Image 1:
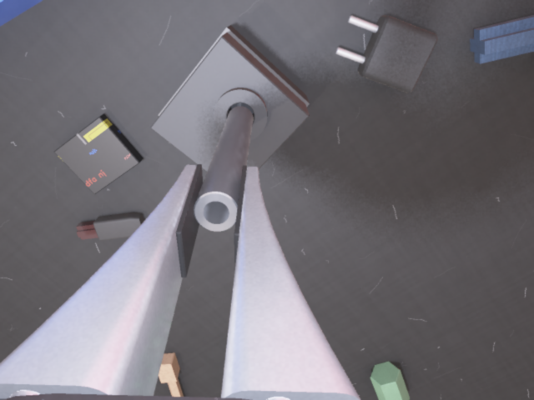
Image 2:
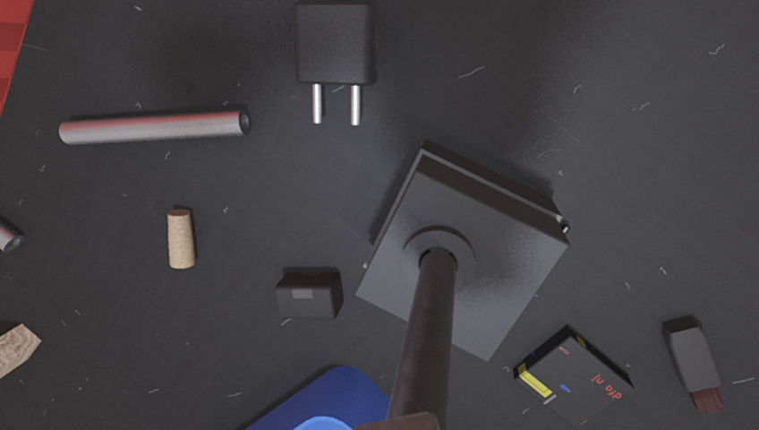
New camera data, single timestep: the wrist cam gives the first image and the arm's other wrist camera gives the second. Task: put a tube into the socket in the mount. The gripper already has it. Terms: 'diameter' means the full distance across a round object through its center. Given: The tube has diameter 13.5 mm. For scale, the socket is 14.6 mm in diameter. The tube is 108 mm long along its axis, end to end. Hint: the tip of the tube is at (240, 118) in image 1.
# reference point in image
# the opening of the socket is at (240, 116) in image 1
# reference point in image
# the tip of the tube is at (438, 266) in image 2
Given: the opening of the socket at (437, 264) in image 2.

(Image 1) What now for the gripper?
It's lined up and straight, so guide it straight in.
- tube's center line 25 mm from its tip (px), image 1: (237, 132)
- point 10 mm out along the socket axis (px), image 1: (239, 121)
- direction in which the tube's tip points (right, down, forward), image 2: [0.20, -0.32, 0.93]
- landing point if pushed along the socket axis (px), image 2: (438, 264)
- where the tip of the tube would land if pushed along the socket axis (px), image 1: (240, 117)
